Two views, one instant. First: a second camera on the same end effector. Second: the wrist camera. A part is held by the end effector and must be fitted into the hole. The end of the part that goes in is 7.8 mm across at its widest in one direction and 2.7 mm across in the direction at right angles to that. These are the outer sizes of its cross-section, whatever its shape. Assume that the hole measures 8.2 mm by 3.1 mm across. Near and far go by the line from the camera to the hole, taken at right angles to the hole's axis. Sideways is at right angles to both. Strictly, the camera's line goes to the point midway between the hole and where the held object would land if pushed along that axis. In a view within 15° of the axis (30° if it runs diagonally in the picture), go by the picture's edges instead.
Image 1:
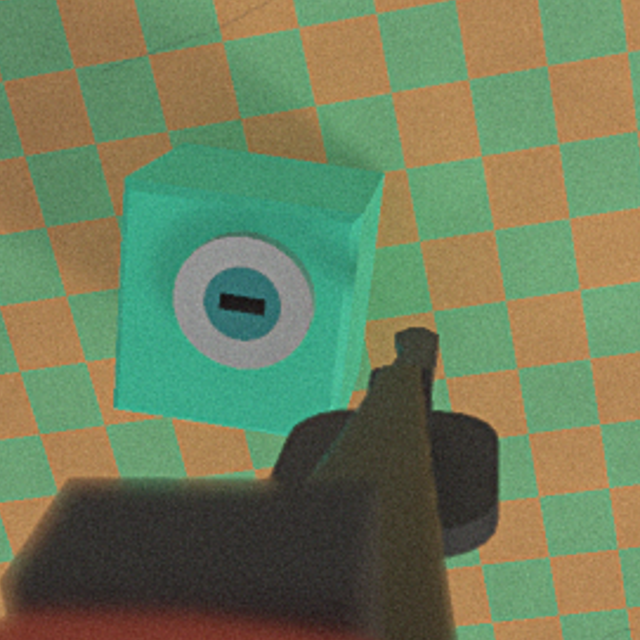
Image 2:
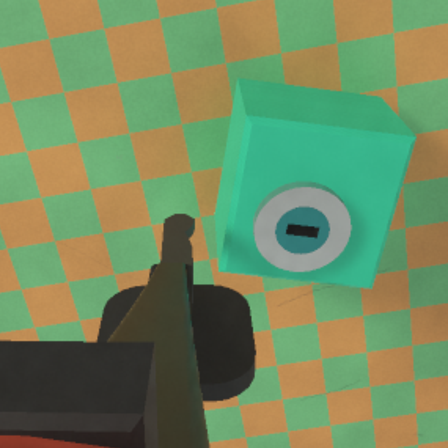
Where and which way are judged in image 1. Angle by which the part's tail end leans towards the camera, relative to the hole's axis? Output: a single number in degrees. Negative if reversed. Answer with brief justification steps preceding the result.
If it were straight, the part would be seen about 23° from end-on
It's seen about 23° from end-on
Its tail end leans 23 - 23 = 0°
=> 0
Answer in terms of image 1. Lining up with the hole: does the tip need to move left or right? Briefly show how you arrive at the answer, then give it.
Tip at [417, 334], hole at [242, 304]
Gap along the axis ≈ 1.1 mm
Pushed straight in, it lands at [418, 332]
Its miss has a component of 171.0 px right
Scale that way ≈ 5.76 px/mm
Offset = 171.0 / 5.76 = 29.7 mm
=> Left
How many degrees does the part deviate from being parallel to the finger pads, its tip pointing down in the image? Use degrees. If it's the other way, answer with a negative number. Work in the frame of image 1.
4
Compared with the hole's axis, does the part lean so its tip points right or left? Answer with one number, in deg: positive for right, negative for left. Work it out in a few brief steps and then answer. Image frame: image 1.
Tip at [417, 334]
10 mm back along its center line: [412, 358]
If it were straight, that would be at [412, 358]
The difference has a component of 0.0 px left
At about 6.15 px/mm, that's 0.0 / 6.15 = 0.0 mm
Its tail end leans asin(0.0 / 10) = 0° that way
=> 0
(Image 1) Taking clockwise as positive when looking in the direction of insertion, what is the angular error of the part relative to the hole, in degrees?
-8°
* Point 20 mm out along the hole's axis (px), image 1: [207, 350]
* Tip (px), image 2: [180, 218]
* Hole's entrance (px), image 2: [302, 230]
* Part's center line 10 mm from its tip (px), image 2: [179, 238]
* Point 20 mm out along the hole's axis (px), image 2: [316, 275]
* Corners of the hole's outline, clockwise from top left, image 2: [287, 223], [319, 227], [317, 237], [285, 234]
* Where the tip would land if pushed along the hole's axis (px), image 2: [180, 216]
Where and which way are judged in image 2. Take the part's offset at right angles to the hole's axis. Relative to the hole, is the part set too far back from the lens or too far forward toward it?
Too far forward toward the lens, 9.0 mm.
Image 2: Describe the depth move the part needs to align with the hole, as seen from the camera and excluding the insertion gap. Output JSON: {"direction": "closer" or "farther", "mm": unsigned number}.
{"direction": "farther", "mm": 9.0}
